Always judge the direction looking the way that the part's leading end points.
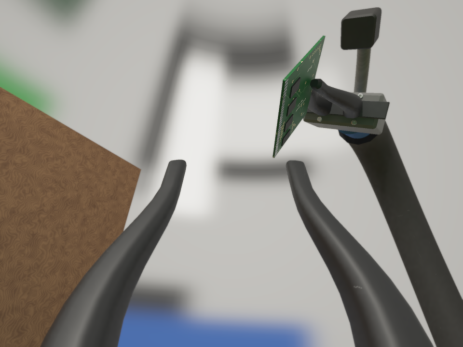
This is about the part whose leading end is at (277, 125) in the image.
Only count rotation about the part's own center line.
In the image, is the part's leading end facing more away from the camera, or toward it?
Toward
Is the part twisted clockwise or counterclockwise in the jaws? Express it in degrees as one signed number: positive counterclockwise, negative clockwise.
17
